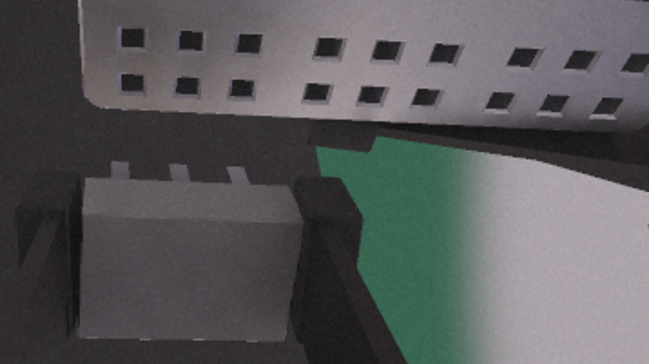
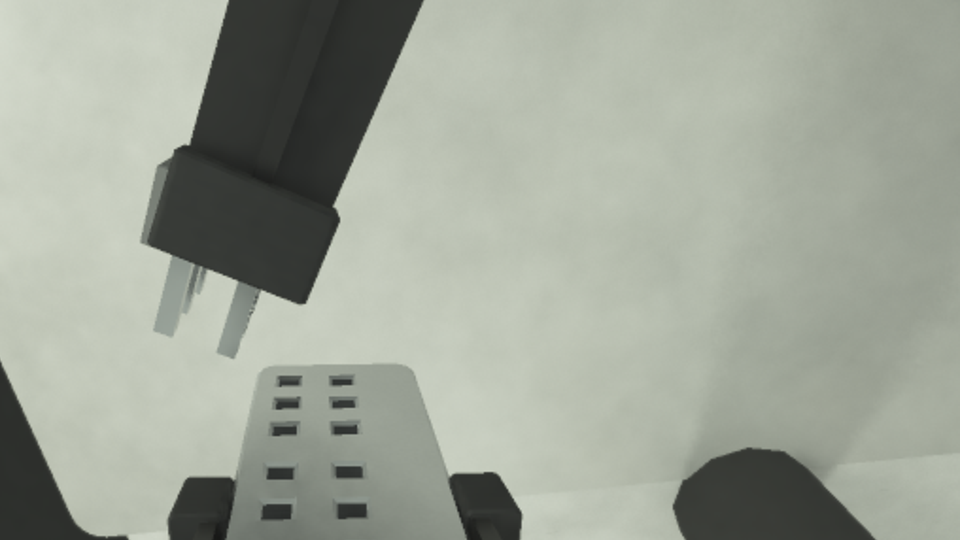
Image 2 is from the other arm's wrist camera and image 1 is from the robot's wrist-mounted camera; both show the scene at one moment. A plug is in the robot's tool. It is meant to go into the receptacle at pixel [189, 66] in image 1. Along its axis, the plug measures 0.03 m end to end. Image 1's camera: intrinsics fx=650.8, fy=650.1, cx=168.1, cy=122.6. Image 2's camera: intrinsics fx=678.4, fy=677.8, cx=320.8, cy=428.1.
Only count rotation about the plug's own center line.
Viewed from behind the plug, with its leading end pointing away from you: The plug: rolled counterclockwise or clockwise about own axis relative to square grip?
clockwise
